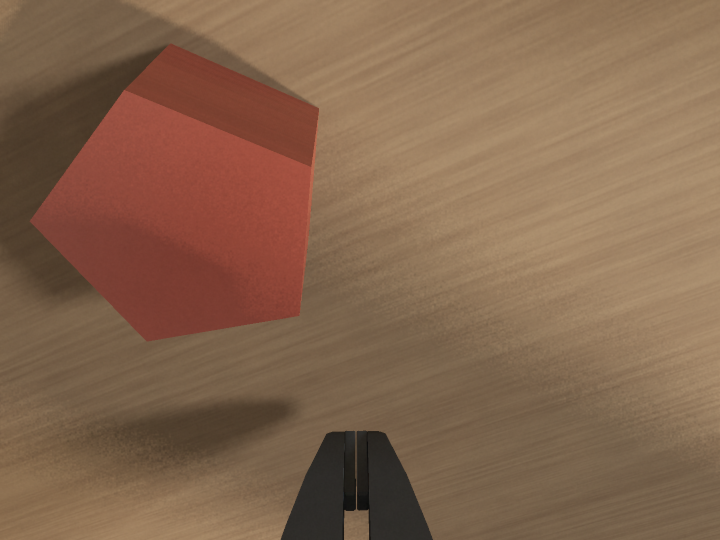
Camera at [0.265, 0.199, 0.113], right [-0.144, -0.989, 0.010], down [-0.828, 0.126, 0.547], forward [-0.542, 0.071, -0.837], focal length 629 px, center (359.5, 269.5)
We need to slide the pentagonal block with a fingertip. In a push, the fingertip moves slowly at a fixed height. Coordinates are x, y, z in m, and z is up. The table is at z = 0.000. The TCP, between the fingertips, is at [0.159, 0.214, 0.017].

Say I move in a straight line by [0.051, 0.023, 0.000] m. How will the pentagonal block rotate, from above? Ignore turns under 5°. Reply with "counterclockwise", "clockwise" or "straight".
clockwise

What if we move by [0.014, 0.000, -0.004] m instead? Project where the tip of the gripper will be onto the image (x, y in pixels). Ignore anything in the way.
[346, 379]

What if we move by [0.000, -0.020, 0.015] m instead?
[455, 486]

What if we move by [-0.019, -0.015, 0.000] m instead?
[430, 486]

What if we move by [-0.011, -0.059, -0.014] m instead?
[602, 399]
